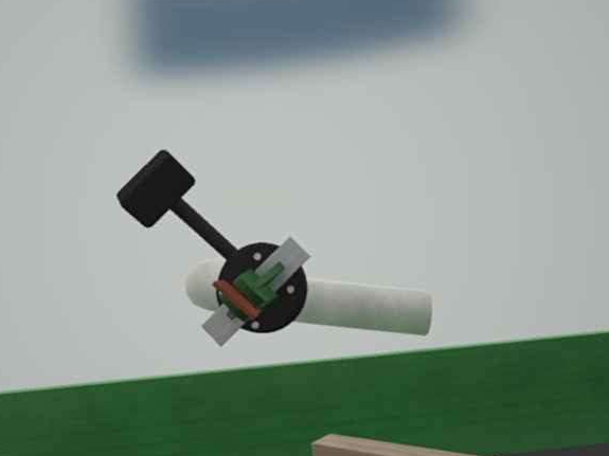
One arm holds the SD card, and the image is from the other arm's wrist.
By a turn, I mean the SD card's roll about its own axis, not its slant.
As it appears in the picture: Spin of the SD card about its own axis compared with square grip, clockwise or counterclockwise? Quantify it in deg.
5° counterclockwise
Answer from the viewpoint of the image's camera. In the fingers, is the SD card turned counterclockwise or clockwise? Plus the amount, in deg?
5° counterclockwise
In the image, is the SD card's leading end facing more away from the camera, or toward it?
Toward
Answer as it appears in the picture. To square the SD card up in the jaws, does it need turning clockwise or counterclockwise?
Clockwise
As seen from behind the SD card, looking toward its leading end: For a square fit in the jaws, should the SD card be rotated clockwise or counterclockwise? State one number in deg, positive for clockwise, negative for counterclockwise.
-5
